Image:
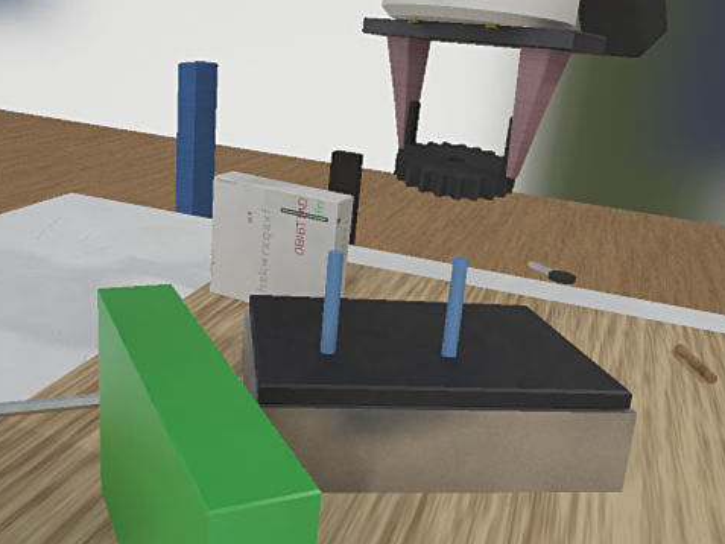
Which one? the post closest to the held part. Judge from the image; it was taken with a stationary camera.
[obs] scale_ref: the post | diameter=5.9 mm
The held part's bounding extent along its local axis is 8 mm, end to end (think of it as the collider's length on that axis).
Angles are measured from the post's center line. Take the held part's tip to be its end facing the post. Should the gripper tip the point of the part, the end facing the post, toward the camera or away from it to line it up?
Toward the camera

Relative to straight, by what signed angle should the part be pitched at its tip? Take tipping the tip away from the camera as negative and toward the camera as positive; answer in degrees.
+11°

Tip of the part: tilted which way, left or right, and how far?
2° to the left

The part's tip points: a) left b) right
a

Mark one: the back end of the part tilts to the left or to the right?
right

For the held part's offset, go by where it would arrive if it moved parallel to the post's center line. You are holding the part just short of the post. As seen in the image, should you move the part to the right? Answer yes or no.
Yes
